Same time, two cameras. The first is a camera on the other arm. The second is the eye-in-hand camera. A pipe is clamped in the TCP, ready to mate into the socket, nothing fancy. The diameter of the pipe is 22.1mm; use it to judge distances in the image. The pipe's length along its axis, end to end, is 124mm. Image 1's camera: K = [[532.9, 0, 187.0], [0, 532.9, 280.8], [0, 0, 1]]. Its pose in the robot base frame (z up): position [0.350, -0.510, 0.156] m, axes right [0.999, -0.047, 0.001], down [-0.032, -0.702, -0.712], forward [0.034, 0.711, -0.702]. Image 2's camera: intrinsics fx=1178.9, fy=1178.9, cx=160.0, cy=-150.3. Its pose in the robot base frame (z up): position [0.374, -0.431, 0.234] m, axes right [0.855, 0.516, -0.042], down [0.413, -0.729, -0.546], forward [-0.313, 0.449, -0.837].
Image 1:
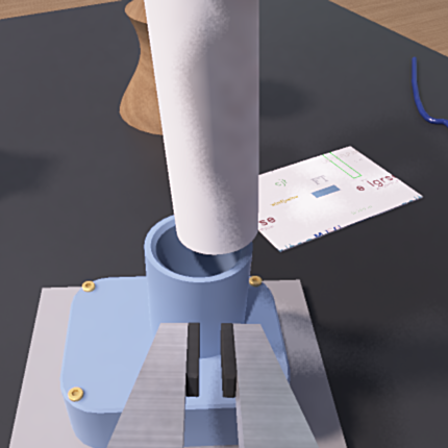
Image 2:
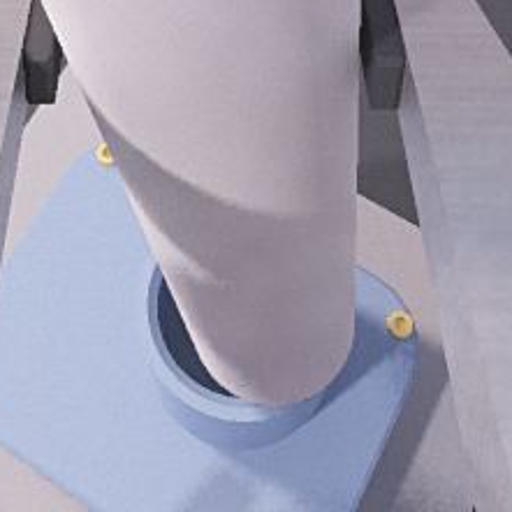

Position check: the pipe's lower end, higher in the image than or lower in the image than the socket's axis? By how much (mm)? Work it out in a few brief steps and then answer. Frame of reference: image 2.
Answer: Leading end at (272, 316), socket at (241, 304)
Gap along the axis ≈ 6.5 mm
Pushed straight in, it lands at (270, 326)
Its miss has a component of 23.1 px down in the image
Scale that way ≈ 7.5 px/mm
Offset = 23.1 / 7.5 = 3.1 mm
=> lower, 3.1 mm
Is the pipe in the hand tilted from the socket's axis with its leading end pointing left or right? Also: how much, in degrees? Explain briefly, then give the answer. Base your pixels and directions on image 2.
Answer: Leading end at (272, 316)
50 mm back along its center line: (246, 190)
If it were straight, that would be at (290, 209)
The difference has a component of 43.4 px left
At about 9.99 px/mm, that's 43.4 / 9.99 = 4.3 mm
Its top leans asin(4.3 / 50) = 5° that way, so its leading end points right
=> right, 5 degrees
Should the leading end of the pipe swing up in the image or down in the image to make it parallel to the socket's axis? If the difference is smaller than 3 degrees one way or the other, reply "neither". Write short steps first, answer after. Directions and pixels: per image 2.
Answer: Leading end at (272, 316)
50 mm back along its center line: (246, 190)
If it were straight, that would be at (290, 209)
The difference has a component of 20.2 px up in the image
At about 9.98 px/mm, that's 20.2 / 9.98 = 2.0 mm
Its top leans asin(2.0 / 50) = 2° that way, so its leading end points down in the image
=> neither
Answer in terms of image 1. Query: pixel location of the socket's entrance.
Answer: (198, 244)
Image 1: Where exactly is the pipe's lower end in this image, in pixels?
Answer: (217, 226)
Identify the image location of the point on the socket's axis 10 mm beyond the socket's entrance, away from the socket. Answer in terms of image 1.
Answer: (199, 215)
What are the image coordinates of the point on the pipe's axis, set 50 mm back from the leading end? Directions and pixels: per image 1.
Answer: (204, 37)
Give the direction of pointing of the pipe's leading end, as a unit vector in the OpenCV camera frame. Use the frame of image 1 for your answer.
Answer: [0.09, 0.70, 0.71]
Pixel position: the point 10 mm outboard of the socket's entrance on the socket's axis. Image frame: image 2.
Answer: (242, 287)
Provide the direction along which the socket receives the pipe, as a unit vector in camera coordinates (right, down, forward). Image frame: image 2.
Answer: [0.04, 0.55, 0.84]
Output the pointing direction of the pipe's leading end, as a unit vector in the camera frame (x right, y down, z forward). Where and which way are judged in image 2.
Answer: [0.13, 0.58, 0.81]
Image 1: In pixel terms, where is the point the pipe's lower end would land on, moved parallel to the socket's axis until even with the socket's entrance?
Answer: (216, 245)
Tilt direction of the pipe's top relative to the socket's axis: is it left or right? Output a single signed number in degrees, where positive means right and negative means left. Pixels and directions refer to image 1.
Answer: -5
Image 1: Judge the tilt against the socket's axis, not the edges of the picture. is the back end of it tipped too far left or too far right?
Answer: left
